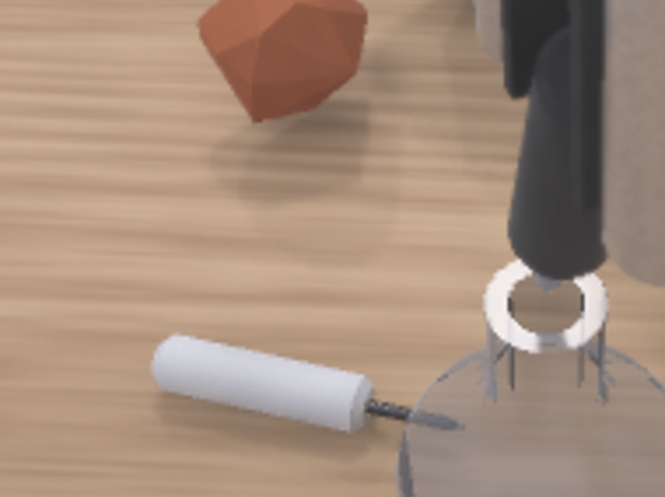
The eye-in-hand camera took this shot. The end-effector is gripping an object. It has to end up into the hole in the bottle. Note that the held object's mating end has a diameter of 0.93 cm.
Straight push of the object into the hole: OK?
No. Tilt the object's upper end 5° left and 16° away from the camera, pivoting on its tip. Then slide it straight in.

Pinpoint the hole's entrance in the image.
(546, 302)

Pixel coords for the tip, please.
(547, 285)

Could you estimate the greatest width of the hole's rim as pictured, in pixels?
78 px

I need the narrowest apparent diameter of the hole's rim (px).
63 px

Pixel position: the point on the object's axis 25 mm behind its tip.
(568, 202)

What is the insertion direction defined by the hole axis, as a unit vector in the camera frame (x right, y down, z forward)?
[-0.04, 0.66, 0.75]

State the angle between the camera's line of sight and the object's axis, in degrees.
21°

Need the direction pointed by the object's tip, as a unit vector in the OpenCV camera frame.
[-0.14, 0.43, 0.89]

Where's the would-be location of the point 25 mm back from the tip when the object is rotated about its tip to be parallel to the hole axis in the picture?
(547, 147)

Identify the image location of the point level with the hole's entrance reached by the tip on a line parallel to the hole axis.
(547, 302)
